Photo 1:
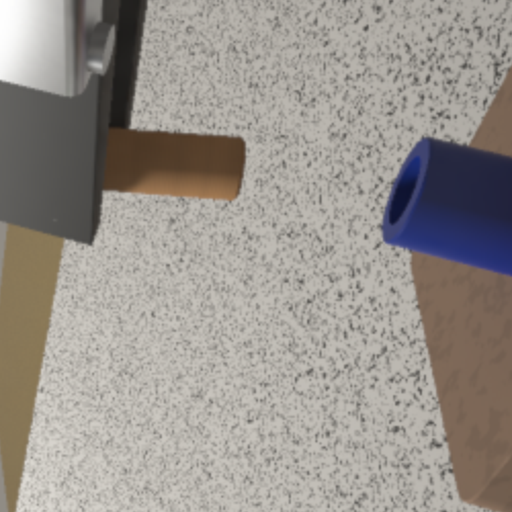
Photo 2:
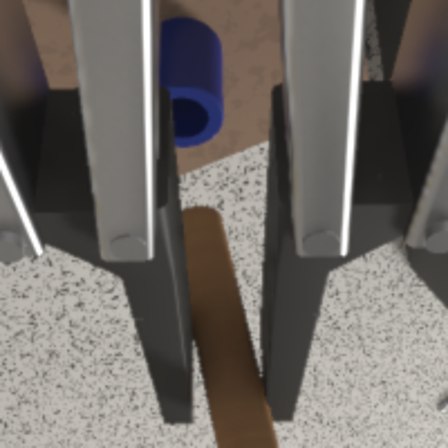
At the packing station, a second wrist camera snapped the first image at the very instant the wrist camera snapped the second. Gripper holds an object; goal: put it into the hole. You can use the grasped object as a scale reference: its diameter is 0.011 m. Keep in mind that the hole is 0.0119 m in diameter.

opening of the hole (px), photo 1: (404, 190)
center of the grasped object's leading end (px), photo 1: (240, 169)
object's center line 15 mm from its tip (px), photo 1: (155, 163)
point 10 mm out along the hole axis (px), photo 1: (345, 176)
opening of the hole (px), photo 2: (182, 118)
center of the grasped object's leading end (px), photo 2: (195, 220)
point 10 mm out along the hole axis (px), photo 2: (182, 152)
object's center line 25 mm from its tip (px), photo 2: (219, 323)
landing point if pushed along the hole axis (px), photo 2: (195, 123)
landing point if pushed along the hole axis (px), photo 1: (398, 209)
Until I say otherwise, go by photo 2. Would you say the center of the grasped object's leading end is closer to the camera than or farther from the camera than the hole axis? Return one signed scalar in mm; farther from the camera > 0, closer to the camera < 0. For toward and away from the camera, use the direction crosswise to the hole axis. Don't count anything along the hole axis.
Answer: 1.4
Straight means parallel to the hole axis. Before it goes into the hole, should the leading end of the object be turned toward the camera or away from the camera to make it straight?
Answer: away
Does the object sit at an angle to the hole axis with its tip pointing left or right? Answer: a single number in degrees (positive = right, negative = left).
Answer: -11
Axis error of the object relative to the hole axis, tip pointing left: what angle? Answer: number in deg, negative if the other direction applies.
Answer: 11
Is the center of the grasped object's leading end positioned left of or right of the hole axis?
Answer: right
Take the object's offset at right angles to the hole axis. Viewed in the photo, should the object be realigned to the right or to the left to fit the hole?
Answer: Left
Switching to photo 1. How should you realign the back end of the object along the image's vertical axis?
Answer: Tilt it up
